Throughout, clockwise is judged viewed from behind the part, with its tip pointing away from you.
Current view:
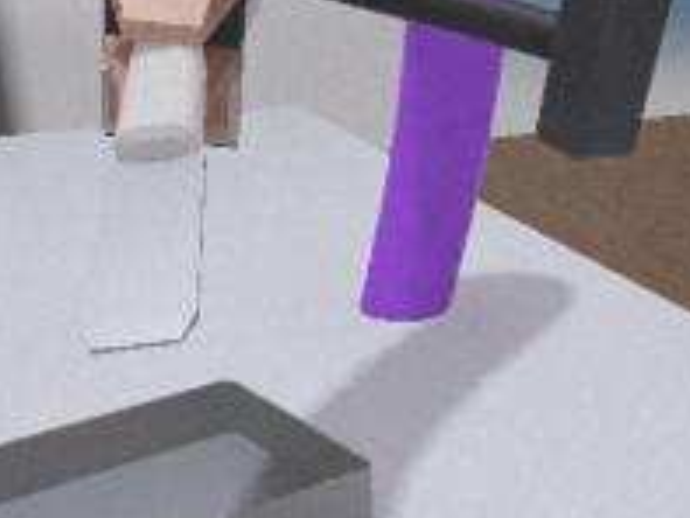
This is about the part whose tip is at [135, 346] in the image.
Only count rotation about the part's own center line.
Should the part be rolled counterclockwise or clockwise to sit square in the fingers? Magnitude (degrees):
12° counterclockwise
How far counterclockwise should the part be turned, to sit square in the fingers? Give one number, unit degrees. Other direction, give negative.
12
